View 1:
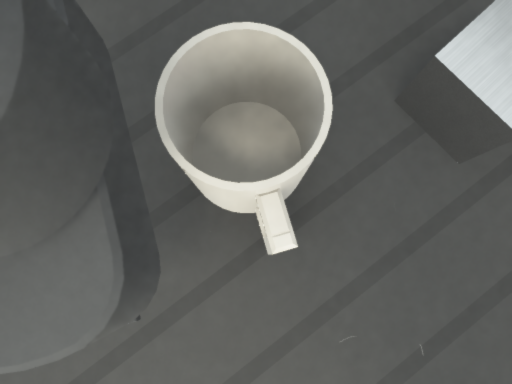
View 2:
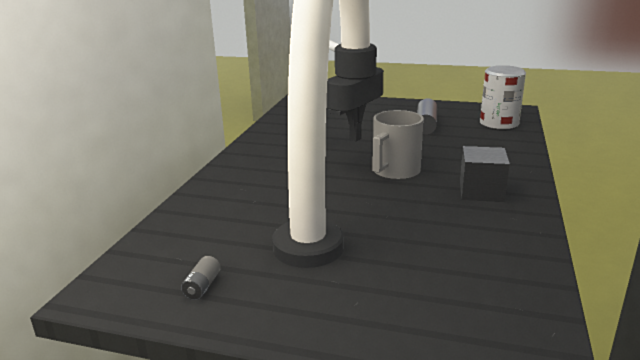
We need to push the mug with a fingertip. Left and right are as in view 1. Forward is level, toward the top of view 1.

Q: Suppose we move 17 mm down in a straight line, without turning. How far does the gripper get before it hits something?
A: All the way
